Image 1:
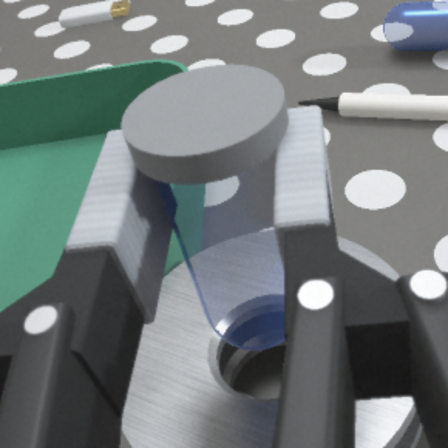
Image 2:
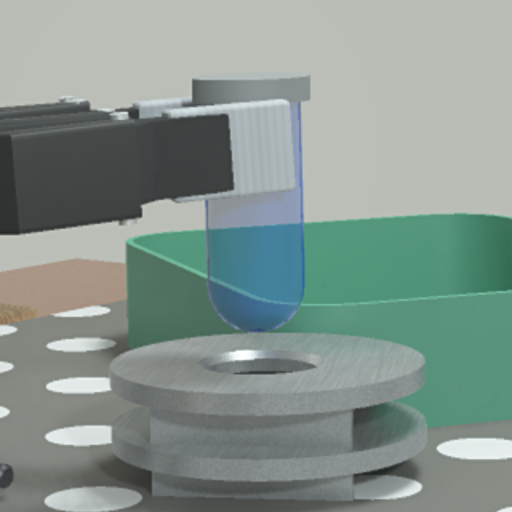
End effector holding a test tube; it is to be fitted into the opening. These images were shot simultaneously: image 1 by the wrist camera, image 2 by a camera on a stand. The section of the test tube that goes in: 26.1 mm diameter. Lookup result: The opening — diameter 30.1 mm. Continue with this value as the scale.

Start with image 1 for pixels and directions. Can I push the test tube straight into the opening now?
Yes. It's lined up and straight, so push it straight in.
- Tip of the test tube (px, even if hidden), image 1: (264, 326)
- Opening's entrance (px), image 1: (269, 343)
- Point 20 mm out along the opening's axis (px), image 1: (256, 295)
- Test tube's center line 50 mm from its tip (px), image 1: (223, 179)
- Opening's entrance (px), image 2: (261, 361)
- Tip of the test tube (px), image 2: (257, 330)
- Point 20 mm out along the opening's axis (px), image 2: (259, 288)
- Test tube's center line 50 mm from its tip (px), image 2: (252, 144)
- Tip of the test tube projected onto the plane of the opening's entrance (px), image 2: (258, 362)
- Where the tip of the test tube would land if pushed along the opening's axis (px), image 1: (269, 346)

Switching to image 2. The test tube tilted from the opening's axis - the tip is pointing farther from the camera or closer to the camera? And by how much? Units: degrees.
0°
